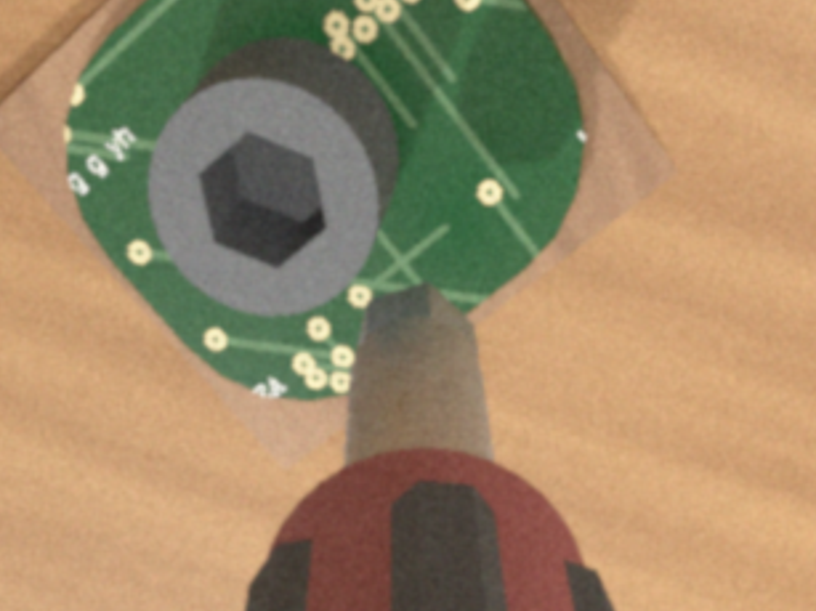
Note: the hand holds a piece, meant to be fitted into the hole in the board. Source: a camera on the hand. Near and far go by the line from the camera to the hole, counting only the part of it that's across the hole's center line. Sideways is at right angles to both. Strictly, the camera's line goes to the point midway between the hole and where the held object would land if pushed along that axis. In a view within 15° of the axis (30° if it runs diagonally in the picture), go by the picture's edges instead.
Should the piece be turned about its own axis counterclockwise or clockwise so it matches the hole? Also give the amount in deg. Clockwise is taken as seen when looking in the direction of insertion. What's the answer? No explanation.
counterclockwise, 22 degrees
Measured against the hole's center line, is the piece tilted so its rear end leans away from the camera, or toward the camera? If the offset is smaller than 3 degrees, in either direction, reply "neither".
toward
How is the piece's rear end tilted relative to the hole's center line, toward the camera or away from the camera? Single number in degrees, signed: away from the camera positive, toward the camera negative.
-8
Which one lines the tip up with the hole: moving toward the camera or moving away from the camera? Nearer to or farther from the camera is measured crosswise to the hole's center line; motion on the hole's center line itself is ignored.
toward
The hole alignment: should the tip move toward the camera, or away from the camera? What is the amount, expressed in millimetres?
toward, 4 mm
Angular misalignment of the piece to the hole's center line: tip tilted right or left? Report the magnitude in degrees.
left, 4 degrees
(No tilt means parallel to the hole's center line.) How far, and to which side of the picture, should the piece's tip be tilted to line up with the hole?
4° to the right
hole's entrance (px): (263, 201)
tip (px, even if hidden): (414, 341)
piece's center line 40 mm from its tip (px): (422, 554)
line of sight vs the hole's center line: 20 degrees
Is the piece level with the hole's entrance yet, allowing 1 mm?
yes
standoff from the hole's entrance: 1 mm
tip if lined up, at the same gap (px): (261, 204)
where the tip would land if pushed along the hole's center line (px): (415, 337)
